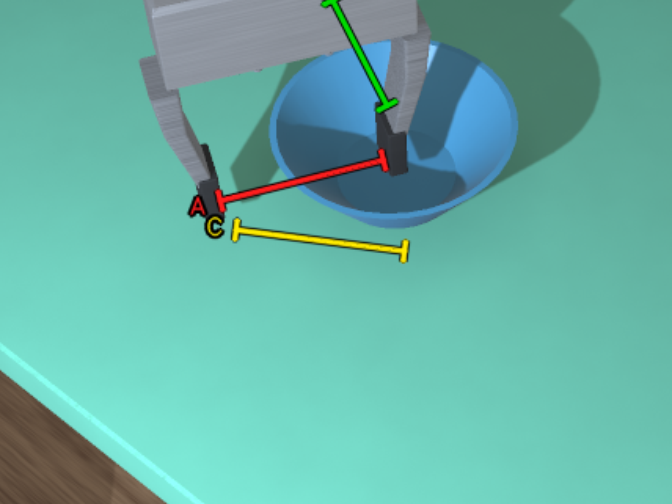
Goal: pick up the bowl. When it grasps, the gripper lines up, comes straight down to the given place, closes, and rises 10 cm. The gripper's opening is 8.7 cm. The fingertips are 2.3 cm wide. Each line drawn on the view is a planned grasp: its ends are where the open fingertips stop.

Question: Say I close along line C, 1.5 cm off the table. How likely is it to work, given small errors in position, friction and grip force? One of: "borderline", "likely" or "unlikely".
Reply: unlikely
